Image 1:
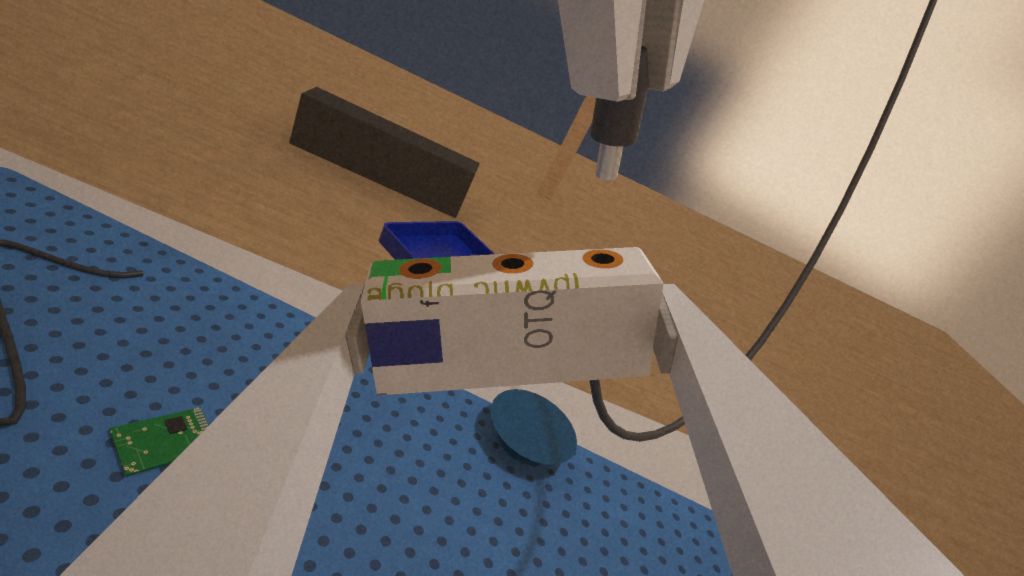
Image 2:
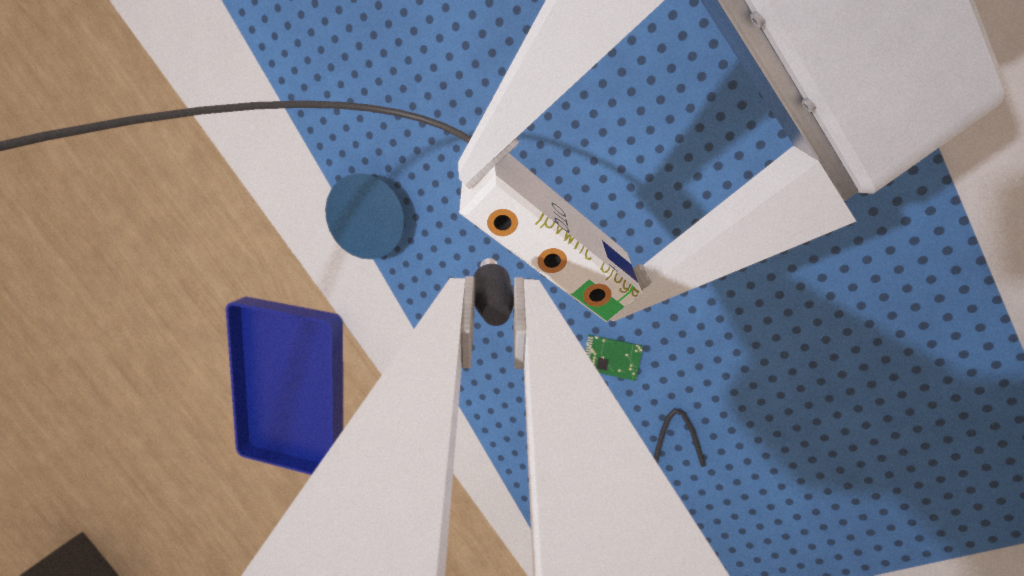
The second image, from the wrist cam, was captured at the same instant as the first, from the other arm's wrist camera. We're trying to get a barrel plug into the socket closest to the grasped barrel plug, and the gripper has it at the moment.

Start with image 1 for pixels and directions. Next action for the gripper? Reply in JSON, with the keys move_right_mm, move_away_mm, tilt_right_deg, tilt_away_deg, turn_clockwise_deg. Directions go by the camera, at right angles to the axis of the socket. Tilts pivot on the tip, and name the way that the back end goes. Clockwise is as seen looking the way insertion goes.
{"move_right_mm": 1.0, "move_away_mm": -6.2, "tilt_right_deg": -6, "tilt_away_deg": 8, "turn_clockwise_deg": 0}
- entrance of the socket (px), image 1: (602, 258)
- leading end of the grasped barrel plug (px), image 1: (605, 177)
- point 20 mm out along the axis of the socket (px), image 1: (609, 184)
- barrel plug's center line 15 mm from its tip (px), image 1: (616, 120)
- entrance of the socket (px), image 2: (502, 222)
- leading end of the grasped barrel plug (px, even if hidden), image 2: (488, 265)
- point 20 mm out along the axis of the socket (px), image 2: (503, 254)
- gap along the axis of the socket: 20 mm
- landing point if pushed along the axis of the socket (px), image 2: (488, 233)
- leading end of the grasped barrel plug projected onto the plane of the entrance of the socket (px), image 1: (599, 247)
